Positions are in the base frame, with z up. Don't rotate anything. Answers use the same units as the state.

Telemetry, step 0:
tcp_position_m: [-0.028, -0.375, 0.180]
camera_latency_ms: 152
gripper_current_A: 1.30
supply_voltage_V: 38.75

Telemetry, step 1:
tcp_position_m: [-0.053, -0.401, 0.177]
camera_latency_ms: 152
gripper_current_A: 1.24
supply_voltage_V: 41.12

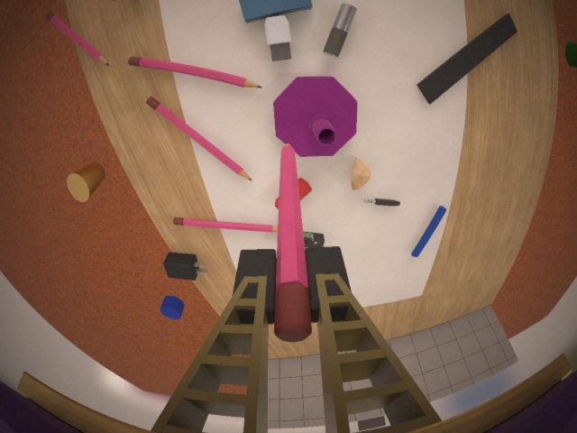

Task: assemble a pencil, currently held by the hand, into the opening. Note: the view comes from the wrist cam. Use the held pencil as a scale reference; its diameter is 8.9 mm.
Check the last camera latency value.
152 ms

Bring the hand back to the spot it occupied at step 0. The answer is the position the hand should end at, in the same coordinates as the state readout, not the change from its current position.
[-0.028, -0.375, 0.180]

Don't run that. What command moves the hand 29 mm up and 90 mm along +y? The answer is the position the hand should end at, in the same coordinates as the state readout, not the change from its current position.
[-0.053, -0.311, 0.206]
